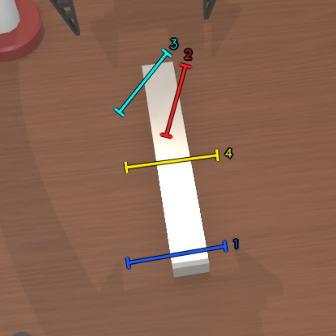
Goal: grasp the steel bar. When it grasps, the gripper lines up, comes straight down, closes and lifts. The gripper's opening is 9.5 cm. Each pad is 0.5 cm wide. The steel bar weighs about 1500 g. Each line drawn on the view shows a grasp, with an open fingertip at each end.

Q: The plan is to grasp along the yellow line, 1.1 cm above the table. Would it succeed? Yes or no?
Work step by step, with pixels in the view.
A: Open fingertips: (126, 167) and (217, 155)
Way in: clear.
The fingers overlap it by 1.1 cm from their tips.
Width at the pads: 3.4 cm
Once gripped, the pads press on it head-on.
Weight: about 1500 g
Center of mass: (173, 162), 0.2 cm horizontally from the middle of where it's gripped
The pads can hold that.
Answer: Yes
